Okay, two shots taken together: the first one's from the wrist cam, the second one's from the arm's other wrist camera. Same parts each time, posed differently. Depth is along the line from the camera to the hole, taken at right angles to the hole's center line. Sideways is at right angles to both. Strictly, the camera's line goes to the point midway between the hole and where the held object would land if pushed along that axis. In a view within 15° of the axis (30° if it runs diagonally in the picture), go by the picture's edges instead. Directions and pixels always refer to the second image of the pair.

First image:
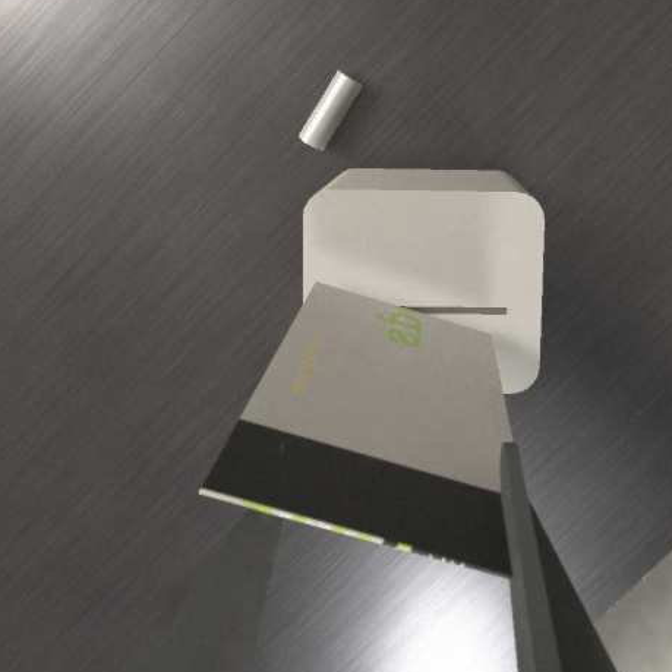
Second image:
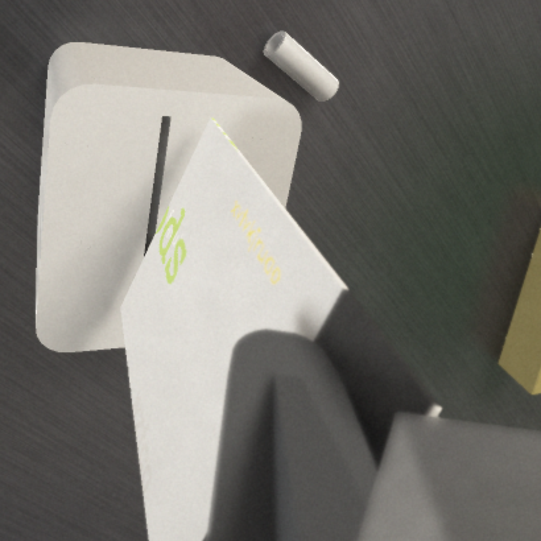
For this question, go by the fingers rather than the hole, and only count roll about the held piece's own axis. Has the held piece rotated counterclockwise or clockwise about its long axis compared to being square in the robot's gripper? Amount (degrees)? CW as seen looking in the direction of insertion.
clockwise, 17°
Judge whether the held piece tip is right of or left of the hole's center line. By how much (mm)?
right, 3 mm
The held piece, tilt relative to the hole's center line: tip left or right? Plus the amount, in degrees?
right, 3°
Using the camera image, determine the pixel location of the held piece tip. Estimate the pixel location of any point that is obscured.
[165, 215]
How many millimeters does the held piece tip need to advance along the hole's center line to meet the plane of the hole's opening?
4 mm

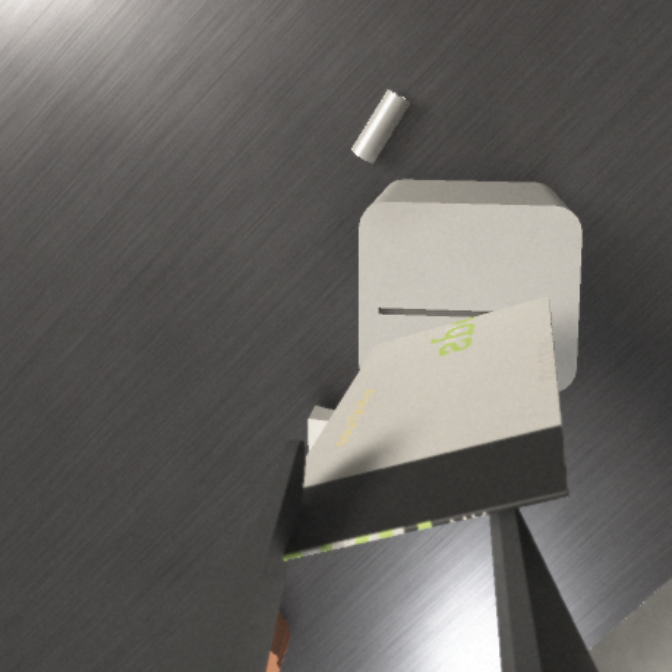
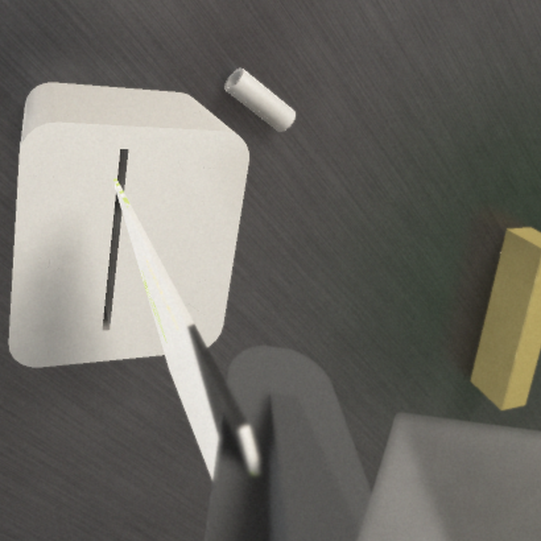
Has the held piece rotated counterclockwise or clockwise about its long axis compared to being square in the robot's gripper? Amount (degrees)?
counterclockwise, 20°
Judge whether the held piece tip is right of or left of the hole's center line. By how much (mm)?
right, 5 mm
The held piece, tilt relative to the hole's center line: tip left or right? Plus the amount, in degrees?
left, 2°
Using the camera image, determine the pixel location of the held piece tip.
[143, 278]
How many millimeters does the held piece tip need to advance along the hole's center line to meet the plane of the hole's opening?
19 mm

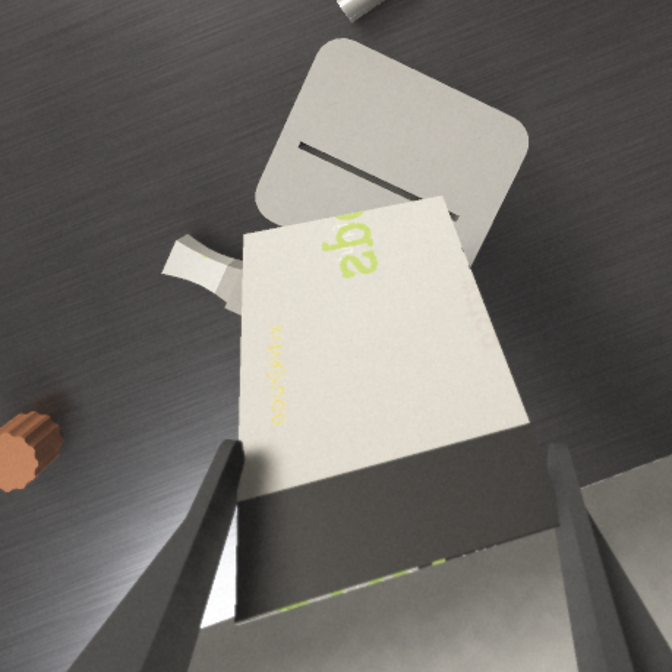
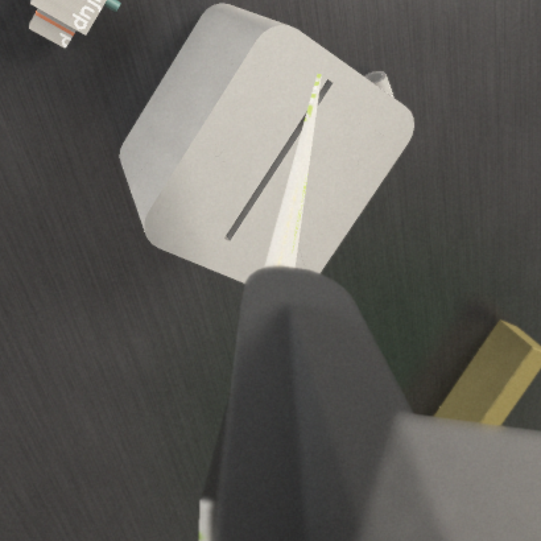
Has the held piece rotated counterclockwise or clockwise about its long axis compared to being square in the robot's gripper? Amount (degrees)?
counterclockwise, 4°
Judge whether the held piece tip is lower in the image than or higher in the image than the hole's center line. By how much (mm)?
higher, 2 mm
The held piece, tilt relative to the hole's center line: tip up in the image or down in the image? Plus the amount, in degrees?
up, 29°
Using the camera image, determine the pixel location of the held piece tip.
[305, 177]
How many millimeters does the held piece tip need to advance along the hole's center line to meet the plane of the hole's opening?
26 mm

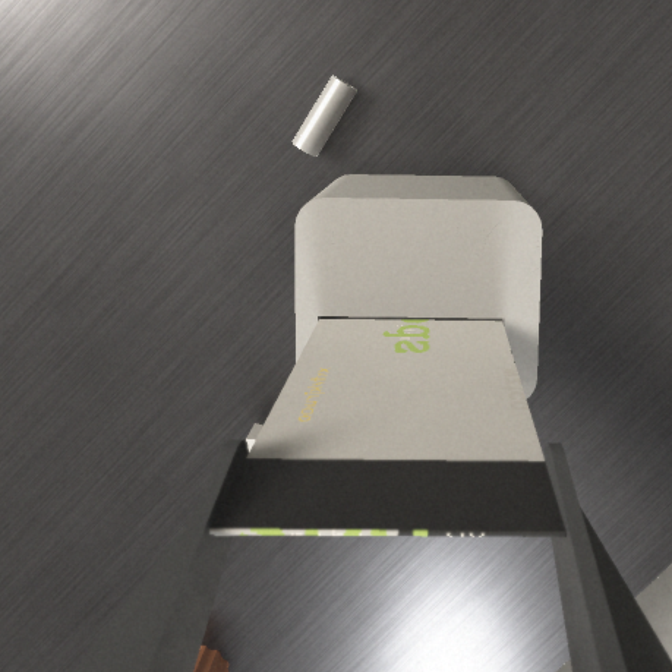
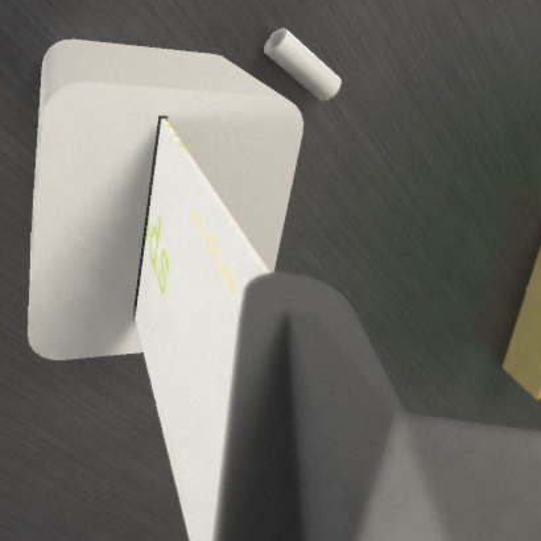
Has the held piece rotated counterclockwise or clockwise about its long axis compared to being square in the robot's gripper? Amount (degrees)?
0°
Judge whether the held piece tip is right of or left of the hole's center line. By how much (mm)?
0 mm
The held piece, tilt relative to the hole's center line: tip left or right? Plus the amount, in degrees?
0°
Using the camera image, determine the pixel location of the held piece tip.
[149, 223]
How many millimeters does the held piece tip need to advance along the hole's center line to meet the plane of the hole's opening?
0 mm

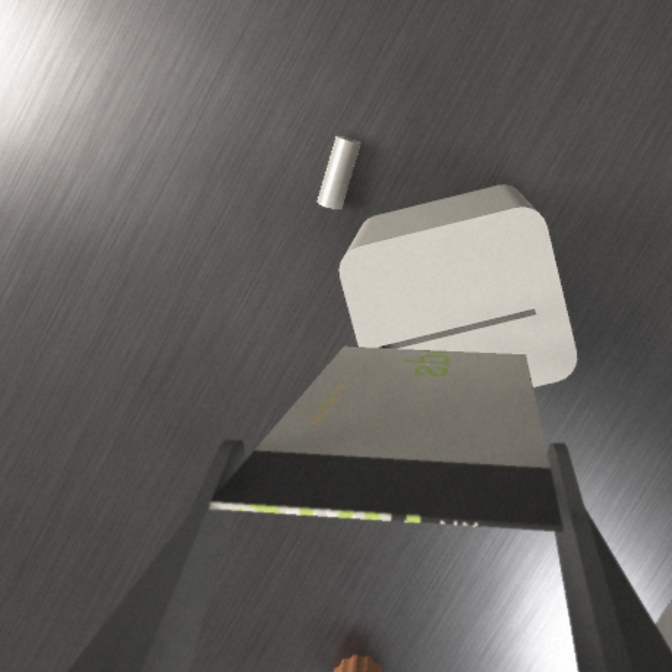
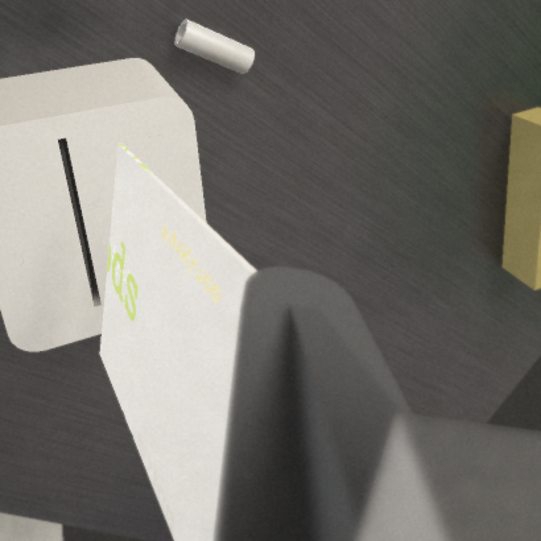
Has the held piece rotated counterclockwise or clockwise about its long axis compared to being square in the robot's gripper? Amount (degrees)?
0°
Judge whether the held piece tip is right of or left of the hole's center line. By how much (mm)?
right, 6 mm
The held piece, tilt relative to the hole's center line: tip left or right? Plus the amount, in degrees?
left, 9°
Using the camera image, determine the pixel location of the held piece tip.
[110, 252]
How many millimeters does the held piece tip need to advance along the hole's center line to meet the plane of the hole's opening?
27 mm

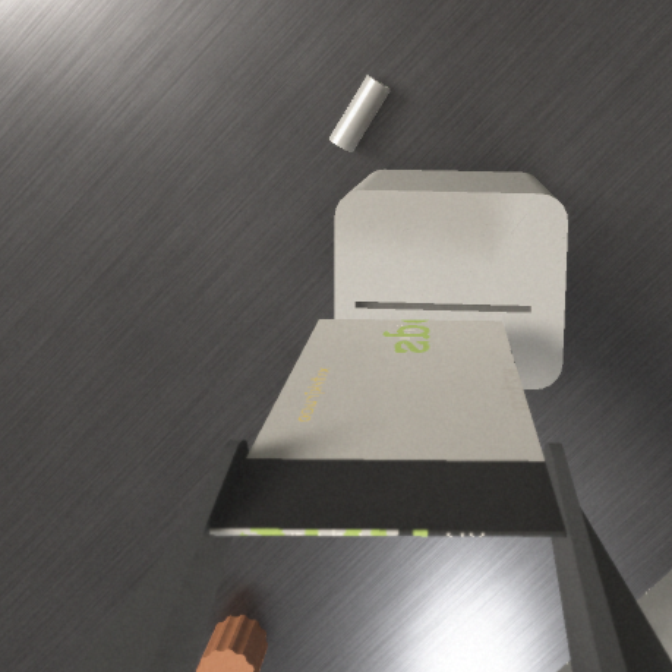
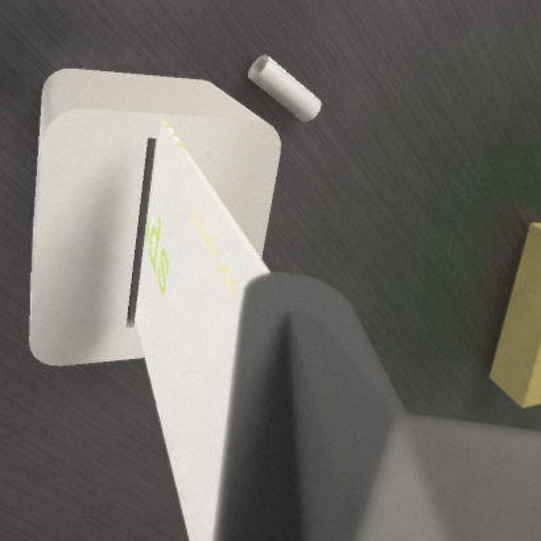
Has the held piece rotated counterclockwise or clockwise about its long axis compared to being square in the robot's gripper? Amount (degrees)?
0°
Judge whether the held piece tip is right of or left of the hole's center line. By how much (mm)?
right, 3 mm
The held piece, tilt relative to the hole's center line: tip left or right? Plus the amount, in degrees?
right, 1°
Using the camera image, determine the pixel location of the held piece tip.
[149, 223]
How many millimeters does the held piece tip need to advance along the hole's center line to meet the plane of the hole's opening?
11 mm
